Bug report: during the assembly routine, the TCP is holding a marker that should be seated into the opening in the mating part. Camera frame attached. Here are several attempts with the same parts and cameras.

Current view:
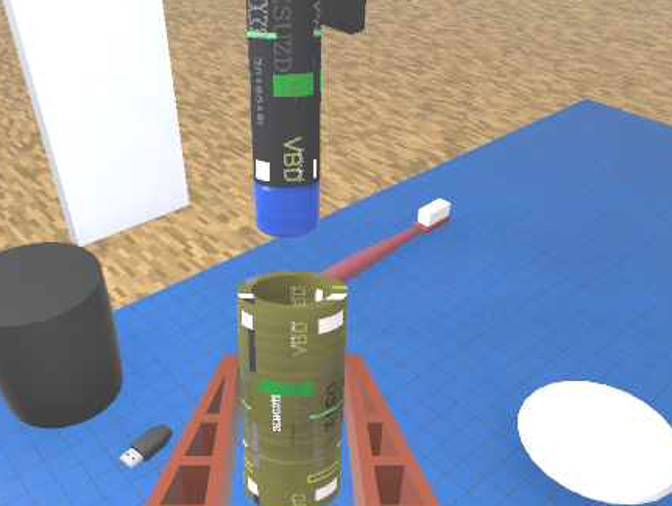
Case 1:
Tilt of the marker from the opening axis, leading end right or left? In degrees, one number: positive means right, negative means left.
+1

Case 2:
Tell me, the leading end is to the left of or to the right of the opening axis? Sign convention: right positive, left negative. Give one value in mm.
-1

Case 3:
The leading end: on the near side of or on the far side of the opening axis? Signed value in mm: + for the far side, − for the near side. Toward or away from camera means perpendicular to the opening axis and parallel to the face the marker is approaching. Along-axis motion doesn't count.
+3

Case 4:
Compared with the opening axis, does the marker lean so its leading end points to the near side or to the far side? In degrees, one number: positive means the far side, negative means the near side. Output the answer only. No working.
+5
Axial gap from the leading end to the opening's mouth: 16 mm

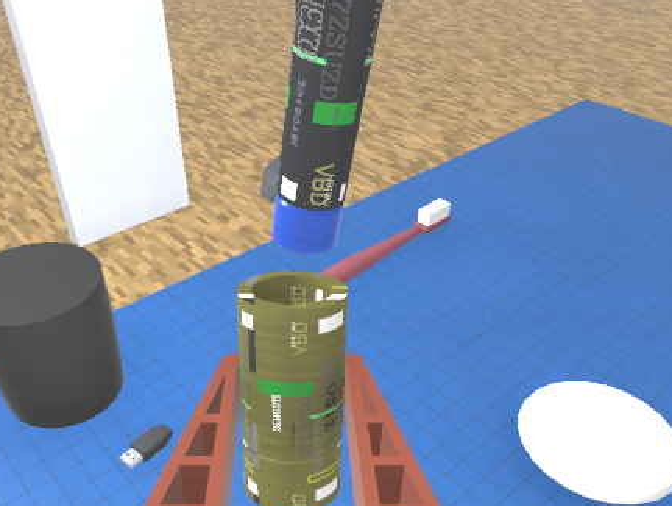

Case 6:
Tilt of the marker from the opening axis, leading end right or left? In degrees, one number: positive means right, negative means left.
-7

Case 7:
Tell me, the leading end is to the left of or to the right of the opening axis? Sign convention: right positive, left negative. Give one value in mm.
+3

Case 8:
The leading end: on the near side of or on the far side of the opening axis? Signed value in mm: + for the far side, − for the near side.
-2

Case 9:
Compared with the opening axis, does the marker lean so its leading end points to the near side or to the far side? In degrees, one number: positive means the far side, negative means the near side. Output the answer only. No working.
+16
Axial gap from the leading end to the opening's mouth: 14 mm

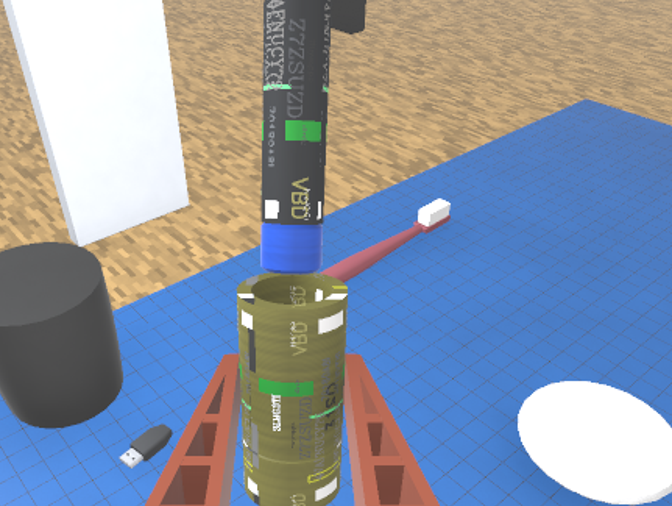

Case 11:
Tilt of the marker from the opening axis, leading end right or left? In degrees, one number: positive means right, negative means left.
-2

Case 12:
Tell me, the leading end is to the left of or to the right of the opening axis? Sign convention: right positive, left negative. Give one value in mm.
0

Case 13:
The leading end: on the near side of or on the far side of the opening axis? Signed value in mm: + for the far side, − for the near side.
+6

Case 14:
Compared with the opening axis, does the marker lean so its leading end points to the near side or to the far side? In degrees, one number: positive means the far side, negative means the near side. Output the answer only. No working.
-10
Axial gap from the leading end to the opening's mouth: 3 mm

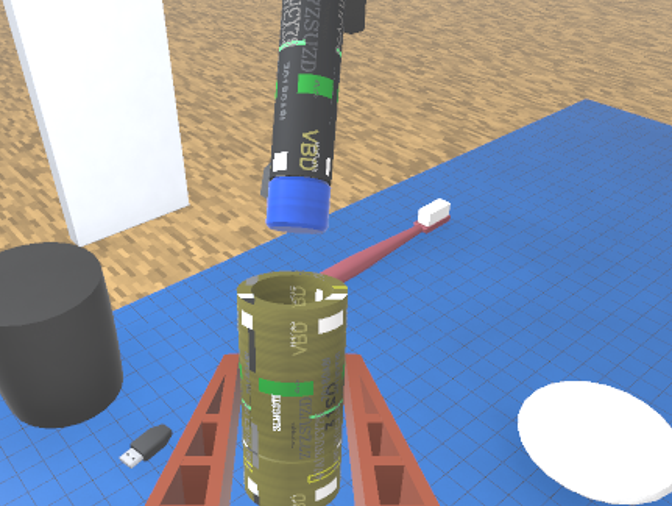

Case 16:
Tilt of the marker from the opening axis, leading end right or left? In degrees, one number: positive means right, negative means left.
-4

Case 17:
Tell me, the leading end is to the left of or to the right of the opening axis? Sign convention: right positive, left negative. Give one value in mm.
+1

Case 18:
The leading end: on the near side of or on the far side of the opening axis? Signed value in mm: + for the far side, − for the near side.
+7

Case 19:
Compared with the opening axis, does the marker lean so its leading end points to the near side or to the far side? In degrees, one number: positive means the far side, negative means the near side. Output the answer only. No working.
-22
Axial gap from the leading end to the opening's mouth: 14 mm

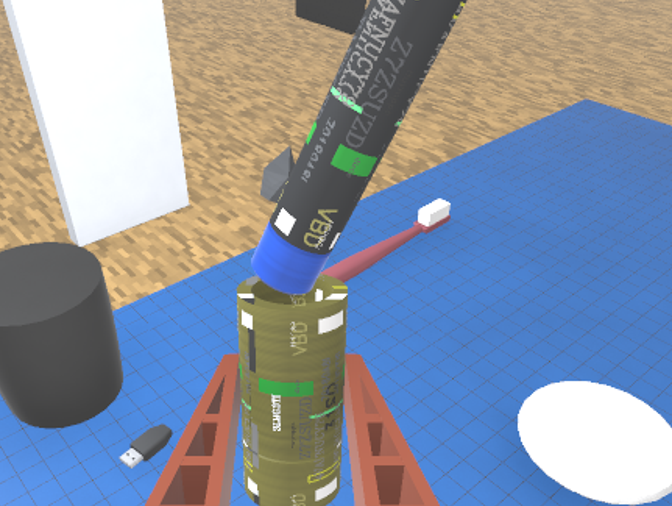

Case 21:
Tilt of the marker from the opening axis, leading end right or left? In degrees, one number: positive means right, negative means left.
-24

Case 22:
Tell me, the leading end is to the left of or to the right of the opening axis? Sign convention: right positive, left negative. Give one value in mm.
-3

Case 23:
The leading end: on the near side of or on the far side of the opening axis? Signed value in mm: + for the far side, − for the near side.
-9

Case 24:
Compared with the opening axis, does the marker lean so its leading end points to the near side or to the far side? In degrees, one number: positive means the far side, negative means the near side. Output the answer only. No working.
+11
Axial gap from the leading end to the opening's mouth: 7 mm

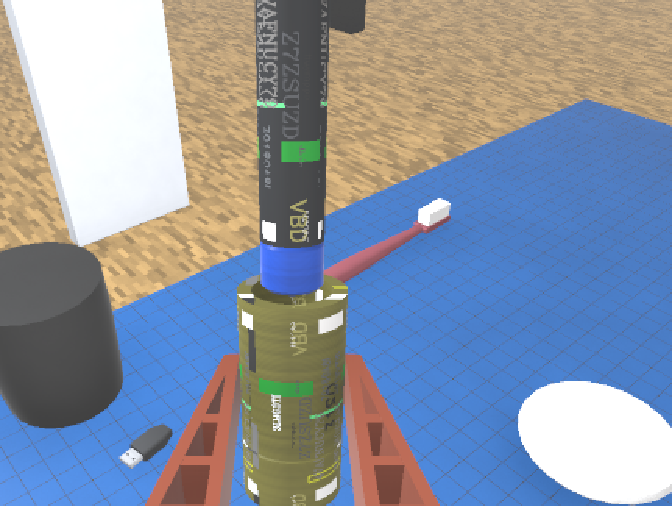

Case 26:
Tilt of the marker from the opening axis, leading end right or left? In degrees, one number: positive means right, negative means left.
0

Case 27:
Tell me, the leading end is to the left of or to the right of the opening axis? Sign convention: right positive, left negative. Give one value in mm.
0

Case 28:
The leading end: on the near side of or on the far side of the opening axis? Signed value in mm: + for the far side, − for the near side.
0

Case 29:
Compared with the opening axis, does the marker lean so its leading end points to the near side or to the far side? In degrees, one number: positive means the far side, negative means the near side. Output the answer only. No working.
0
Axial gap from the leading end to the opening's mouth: 1 mm

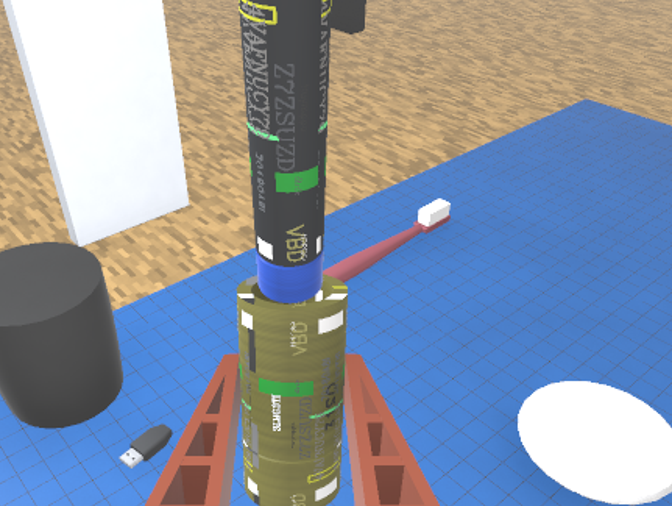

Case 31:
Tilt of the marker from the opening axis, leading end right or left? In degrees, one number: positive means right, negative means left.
+1

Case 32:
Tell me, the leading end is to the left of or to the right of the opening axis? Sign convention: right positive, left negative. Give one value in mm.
-1

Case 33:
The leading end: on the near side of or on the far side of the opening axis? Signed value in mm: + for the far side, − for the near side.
-4

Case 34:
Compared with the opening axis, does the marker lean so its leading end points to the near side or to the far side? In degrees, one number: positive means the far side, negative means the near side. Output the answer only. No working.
+22
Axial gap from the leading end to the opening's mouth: 3 mm

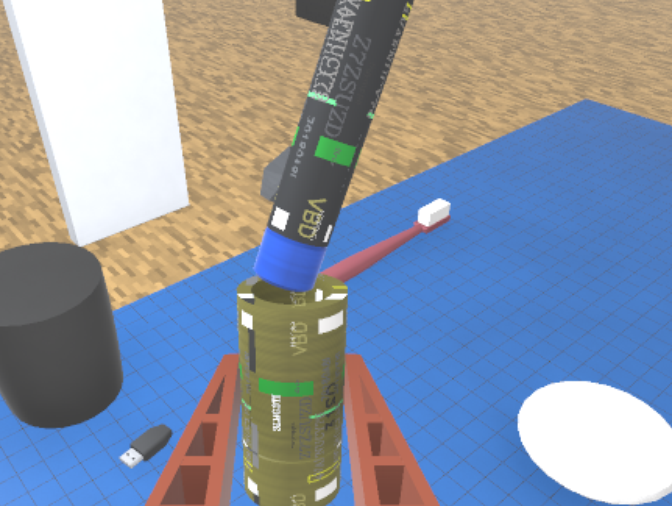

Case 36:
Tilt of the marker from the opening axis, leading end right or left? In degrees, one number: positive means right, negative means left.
-18

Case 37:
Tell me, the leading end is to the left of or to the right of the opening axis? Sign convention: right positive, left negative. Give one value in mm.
-3

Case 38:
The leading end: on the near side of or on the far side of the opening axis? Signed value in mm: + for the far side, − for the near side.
0

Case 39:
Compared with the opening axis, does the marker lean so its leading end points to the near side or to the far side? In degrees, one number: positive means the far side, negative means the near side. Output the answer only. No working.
-4
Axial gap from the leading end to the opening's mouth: 2 mm
